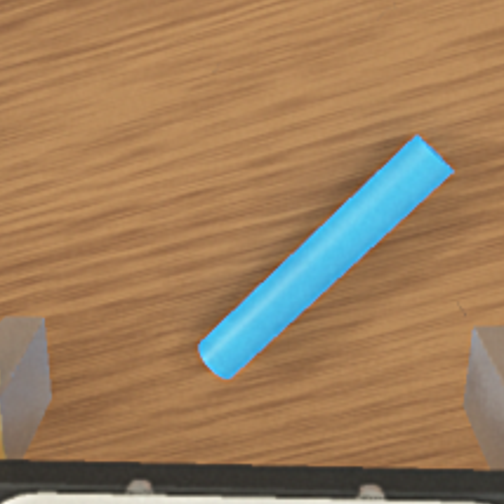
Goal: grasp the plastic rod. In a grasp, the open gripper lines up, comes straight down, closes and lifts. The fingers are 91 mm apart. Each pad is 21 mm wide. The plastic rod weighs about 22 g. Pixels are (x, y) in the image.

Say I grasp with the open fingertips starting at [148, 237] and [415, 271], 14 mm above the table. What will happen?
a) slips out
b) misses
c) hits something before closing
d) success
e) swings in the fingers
a
